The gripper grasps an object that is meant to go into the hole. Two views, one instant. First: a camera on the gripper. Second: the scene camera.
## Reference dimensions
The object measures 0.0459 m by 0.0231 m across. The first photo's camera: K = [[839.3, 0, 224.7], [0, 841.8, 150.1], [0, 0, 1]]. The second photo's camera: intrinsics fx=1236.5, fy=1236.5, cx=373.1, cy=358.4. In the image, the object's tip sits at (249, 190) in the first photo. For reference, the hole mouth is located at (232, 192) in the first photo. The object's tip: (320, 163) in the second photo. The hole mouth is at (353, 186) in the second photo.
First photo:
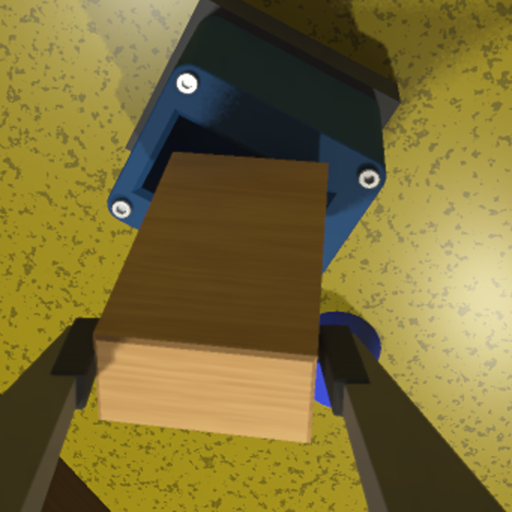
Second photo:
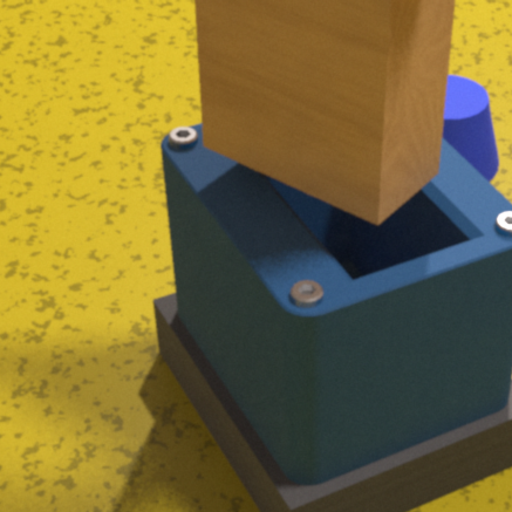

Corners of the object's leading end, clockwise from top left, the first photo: (176, 153), (325, 164), (320, 227), (177, 215)
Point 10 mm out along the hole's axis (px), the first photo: (228, 208)
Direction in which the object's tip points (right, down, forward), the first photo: [0.14, -0.43, 0.89]
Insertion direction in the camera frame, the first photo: [0.13, -0.42, 0.90]
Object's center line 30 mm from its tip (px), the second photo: (322, 37)
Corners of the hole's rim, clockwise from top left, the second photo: (243, 144), (354, 113), (472, 232), (353, 272)
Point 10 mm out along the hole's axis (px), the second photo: (354, 148)
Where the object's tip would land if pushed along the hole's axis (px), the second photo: (320, 187)
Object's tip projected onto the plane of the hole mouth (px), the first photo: (251, 180)
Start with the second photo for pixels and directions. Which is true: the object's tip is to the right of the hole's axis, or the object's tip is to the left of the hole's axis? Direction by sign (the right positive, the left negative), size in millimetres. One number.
-7
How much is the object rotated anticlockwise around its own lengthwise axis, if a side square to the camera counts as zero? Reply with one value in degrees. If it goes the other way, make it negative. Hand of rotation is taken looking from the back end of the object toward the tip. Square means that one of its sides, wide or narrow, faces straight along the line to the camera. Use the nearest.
-36
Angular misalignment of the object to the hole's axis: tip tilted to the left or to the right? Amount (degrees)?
Left, 1°
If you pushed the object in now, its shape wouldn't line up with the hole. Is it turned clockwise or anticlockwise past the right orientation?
It's turned anticlockwise past it.
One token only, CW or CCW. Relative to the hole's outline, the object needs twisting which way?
CW
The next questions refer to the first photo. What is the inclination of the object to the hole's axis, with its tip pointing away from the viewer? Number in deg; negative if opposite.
-1
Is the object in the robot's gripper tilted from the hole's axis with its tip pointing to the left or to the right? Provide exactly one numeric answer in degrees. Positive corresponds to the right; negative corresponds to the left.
0
